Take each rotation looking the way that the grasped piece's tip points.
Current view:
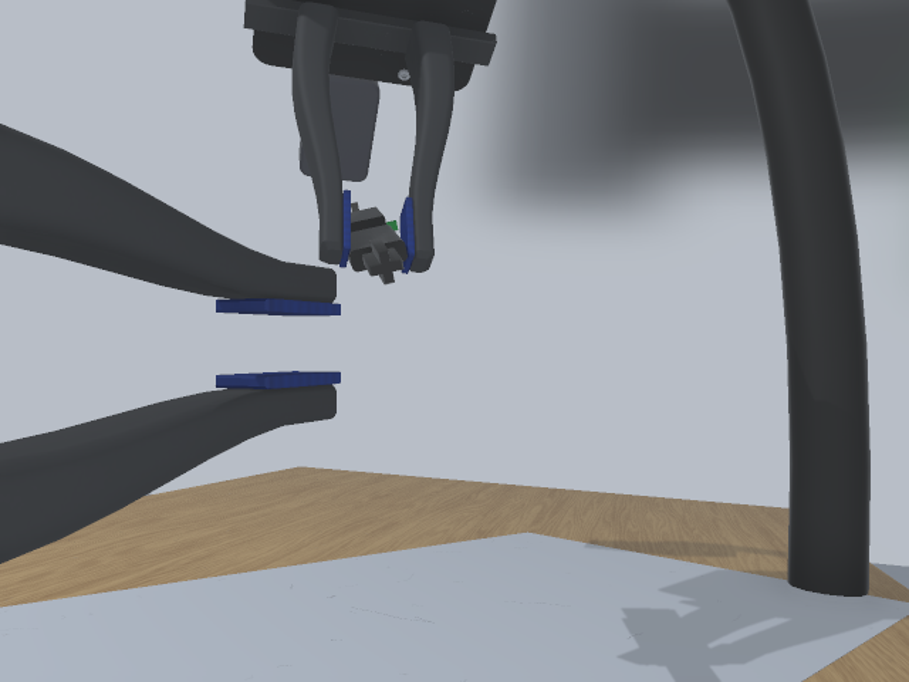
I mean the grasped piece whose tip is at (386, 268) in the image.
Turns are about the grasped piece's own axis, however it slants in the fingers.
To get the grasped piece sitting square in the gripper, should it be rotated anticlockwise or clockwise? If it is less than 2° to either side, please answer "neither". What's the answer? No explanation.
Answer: anticlockwise
